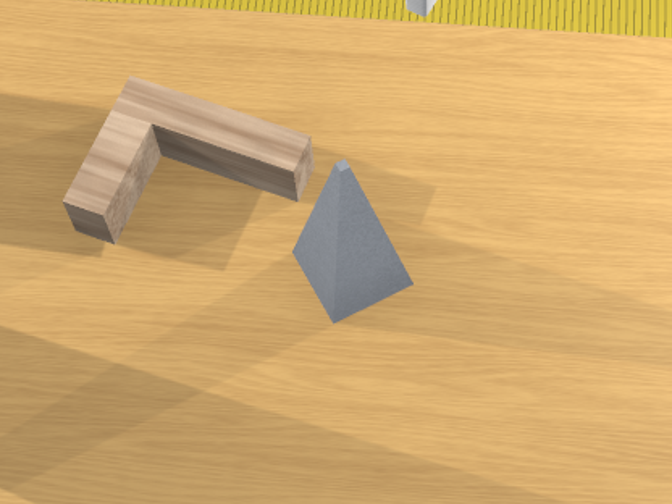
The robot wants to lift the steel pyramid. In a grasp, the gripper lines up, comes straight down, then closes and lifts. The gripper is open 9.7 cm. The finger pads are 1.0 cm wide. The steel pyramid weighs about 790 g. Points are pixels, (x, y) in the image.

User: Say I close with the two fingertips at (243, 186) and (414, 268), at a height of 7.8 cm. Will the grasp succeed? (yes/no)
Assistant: no
